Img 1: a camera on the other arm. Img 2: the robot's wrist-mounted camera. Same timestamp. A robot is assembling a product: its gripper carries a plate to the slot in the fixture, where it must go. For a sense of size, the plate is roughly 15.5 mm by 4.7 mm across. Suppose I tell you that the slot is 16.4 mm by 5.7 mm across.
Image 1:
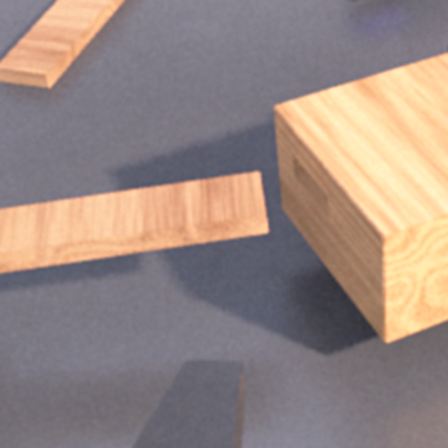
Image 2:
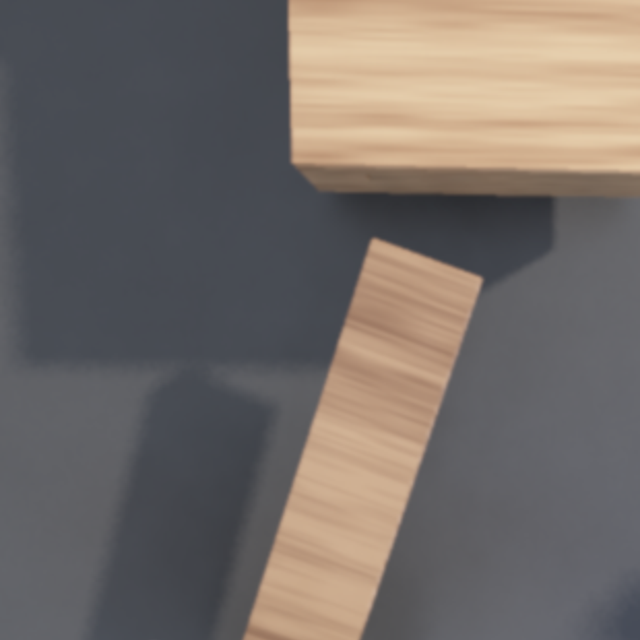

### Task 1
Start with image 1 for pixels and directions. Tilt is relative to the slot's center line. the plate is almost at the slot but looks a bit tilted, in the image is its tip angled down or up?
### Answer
its tip is angled down.
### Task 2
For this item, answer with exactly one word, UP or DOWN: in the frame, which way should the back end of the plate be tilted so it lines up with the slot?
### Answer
DOWN
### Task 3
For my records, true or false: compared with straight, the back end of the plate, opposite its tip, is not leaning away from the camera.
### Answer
False
